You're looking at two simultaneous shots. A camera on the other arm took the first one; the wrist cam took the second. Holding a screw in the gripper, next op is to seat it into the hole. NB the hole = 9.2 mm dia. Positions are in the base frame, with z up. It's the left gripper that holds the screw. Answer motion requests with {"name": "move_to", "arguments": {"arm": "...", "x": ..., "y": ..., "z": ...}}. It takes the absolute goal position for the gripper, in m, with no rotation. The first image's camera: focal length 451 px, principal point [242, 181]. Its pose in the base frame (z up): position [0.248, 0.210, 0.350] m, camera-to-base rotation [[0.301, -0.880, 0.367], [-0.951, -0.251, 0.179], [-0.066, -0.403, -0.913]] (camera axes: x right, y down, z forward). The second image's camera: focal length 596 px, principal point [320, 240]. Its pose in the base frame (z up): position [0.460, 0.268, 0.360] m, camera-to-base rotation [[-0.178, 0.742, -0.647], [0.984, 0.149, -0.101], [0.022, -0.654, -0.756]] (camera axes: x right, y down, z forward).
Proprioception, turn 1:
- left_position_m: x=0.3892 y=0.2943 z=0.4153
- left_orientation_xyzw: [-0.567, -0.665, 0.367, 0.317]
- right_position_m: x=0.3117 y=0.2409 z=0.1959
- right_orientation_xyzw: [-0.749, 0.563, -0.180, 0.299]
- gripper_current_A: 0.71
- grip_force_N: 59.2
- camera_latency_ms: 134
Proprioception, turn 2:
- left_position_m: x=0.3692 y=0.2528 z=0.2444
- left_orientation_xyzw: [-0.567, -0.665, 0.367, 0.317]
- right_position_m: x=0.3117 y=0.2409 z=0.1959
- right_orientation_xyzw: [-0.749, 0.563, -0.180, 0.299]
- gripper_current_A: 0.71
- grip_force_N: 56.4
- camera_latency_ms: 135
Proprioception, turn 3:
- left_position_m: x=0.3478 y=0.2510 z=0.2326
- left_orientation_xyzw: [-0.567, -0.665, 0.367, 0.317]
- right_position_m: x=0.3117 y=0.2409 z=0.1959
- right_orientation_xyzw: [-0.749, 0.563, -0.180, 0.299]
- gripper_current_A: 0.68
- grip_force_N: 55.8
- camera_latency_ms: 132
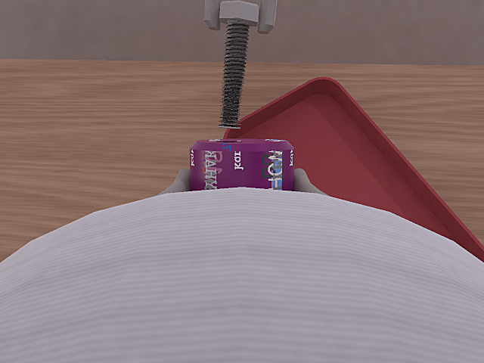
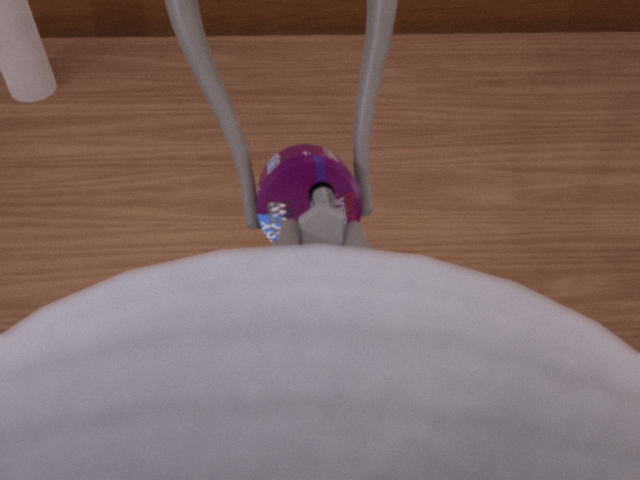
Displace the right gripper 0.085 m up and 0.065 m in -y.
{"name": "move_to", "arguments": {"arm": "right", "x": 0.3117, "y": 0.1759, "z": 0.2809}}
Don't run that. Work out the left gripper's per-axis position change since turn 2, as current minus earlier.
x=-0.0214 y=-0.0018 z=-0.0118
